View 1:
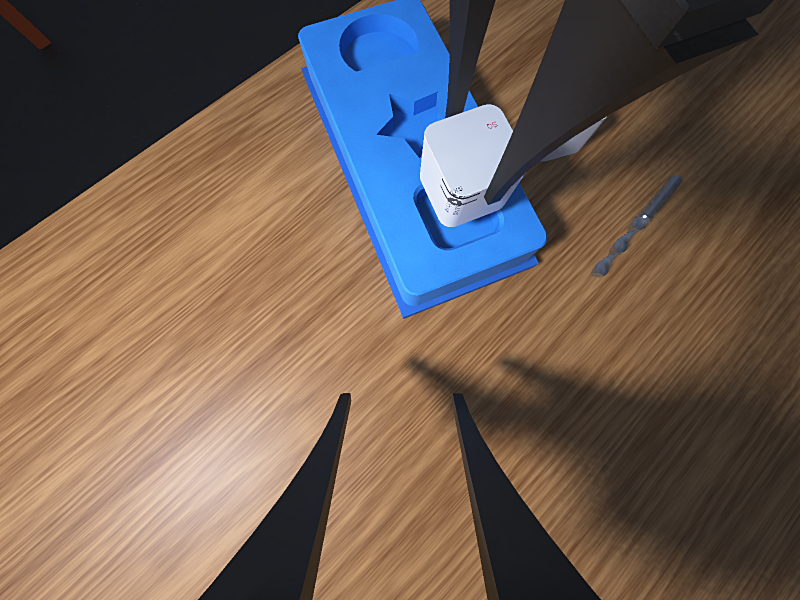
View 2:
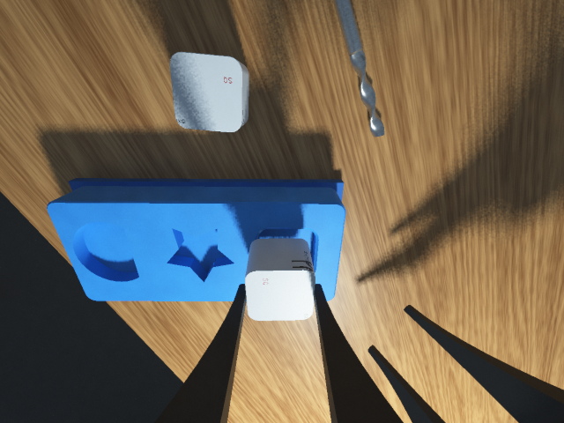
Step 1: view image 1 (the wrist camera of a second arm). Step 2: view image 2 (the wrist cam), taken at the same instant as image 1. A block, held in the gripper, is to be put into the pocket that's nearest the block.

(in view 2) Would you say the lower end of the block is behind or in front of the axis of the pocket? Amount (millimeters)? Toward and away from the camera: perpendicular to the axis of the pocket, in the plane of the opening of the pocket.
In front, 2.2 mm
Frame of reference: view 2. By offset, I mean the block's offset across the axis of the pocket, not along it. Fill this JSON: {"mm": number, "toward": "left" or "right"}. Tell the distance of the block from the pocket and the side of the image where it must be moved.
{"mm": 5.0, "toward": "right"}
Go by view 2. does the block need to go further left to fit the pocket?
no
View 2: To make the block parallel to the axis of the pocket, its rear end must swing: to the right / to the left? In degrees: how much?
Left, 1 deg
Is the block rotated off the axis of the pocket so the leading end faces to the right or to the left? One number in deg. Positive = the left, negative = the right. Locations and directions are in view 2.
1
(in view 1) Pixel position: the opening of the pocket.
(458, 208)
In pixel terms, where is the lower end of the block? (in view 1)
(462, 188)
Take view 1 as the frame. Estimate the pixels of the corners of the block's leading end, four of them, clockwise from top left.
(415, 170), (479, 147), (509, 206), (444, 231)
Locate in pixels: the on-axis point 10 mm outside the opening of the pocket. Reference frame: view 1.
(461, 198)
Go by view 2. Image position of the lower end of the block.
(279, 262)
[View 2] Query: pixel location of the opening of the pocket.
(286, 254)
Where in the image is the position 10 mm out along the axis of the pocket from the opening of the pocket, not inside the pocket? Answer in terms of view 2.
(287, 263)
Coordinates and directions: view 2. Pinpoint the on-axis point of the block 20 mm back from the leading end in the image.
(280, 283)
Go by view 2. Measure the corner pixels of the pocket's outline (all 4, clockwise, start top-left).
(257, 230), (316, 230), (313, 276), (259, 276)
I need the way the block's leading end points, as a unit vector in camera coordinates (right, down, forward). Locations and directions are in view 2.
[-0.02, -0.45, 0.89]
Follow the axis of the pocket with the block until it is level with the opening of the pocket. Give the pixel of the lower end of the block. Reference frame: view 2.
(279, 252)
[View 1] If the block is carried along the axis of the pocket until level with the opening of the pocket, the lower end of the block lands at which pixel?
(458, 199)
